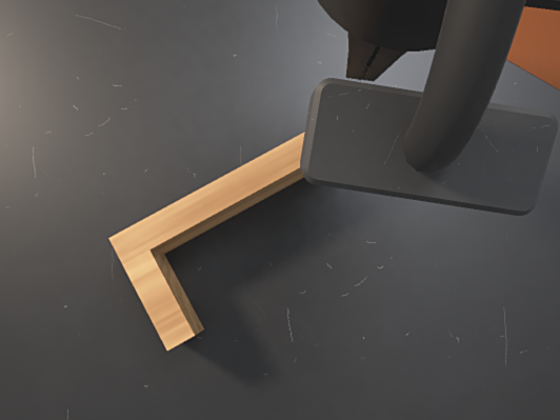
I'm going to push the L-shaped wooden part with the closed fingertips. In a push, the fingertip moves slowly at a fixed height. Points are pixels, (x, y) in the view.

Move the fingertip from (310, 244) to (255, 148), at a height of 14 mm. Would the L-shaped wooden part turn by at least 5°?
Yes.
